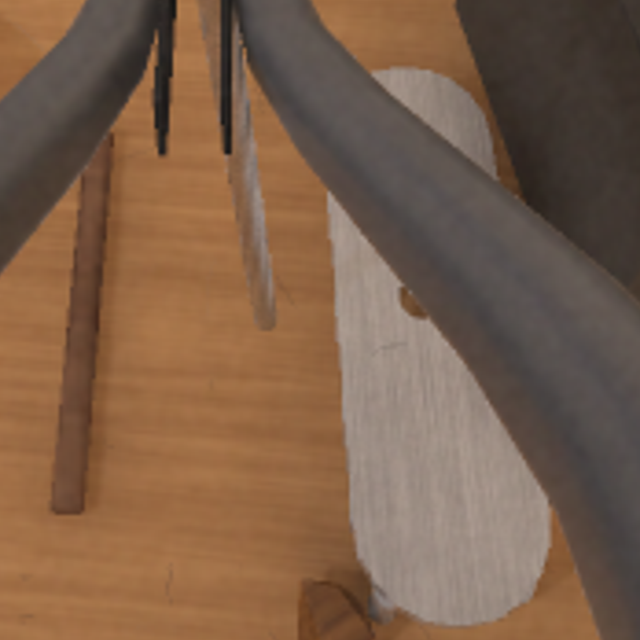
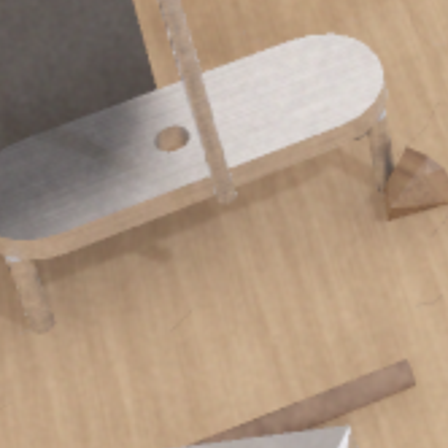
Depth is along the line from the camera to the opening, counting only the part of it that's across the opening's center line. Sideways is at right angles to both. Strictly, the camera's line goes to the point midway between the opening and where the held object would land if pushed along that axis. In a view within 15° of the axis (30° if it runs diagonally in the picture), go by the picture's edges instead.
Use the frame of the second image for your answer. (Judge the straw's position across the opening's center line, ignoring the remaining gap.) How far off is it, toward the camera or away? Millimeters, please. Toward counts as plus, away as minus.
+25.9 mm
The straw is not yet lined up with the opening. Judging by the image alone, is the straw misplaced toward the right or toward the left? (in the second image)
Toward the right
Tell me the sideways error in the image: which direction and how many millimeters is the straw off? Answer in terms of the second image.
Right, 7.7 mm
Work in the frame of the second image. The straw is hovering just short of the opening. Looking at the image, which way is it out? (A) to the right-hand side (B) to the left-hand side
A
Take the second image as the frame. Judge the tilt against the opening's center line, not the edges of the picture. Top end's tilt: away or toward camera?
toward
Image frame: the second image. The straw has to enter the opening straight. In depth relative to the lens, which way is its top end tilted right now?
Toward the lens
